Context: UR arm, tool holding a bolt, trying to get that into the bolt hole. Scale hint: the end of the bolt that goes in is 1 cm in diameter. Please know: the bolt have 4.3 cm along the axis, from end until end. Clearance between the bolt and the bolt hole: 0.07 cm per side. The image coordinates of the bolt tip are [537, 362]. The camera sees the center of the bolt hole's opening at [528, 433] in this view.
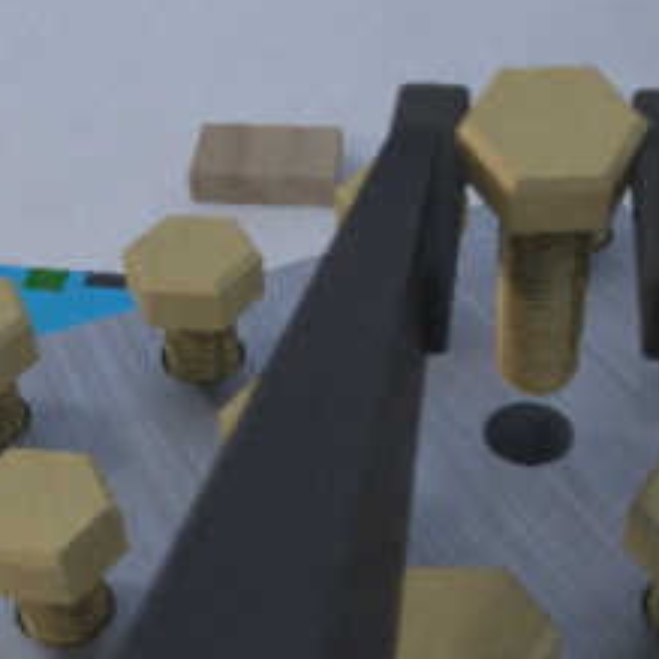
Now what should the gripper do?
Tilt the bolt's back end 17° further from the camera, pivoting on its tip. Then guide it straight in.
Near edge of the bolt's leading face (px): [534, 397]
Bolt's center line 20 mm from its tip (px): [543, 266]
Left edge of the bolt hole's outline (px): [482, 429]
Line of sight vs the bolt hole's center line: 45°
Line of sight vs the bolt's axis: 31°

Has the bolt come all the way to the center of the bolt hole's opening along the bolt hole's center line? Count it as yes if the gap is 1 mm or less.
No
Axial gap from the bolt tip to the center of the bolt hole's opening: 11.5 mm
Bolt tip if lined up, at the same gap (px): [534, 365]
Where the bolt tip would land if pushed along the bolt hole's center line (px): [531, 431]
